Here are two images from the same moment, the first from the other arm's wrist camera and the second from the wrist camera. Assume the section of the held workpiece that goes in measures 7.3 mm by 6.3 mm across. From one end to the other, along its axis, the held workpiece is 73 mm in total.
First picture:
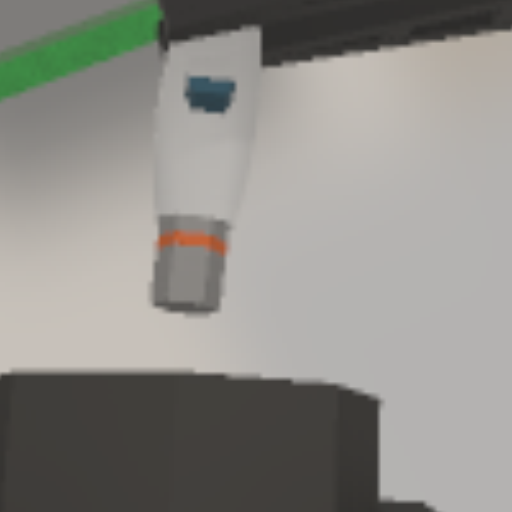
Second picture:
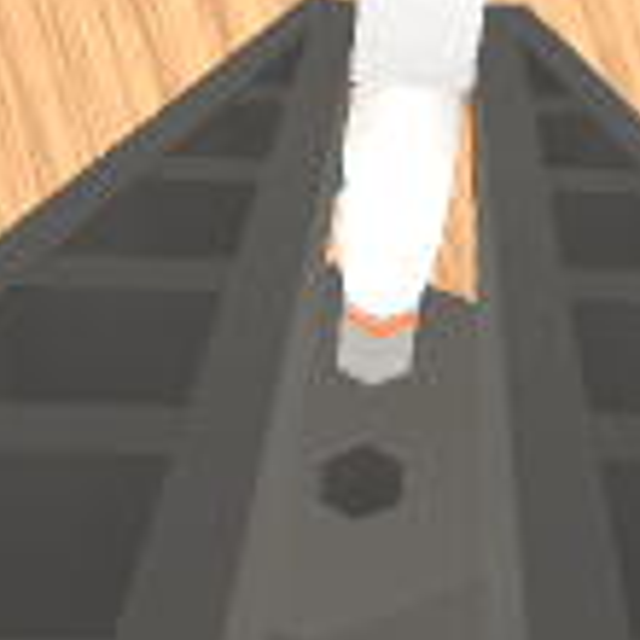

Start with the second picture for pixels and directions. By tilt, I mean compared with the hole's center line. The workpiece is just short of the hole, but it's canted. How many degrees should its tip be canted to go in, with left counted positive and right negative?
-3°
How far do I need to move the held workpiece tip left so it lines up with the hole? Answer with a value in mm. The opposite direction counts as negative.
0.4
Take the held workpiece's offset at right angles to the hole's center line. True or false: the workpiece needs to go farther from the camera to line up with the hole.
False
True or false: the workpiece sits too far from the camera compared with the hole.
True
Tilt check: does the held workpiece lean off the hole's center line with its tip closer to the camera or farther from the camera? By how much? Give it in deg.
4 degrees farther
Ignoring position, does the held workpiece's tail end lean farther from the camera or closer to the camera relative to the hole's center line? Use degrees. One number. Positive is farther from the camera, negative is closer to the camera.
-4
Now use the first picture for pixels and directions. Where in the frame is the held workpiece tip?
(184, 308)
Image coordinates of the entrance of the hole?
(232, 395)
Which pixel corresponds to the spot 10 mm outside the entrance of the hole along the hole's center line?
(236, 297)
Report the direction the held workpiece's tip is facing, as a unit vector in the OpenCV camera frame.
[-0.09, 0.94, -0.34]
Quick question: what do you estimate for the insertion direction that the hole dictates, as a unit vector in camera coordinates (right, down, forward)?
[-0.03, 0.96, -0.28]
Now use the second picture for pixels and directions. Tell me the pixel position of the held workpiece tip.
(374, 352)
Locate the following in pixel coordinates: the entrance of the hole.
(361, 478)
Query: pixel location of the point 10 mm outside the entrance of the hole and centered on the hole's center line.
(366, 389)
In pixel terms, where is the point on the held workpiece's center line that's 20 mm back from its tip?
(396, 179)
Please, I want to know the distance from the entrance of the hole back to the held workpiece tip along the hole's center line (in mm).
8.8
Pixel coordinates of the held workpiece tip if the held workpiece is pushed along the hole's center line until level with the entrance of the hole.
(369, 427)
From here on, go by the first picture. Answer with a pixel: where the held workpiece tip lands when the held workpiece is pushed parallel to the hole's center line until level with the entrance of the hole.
(180, 394)
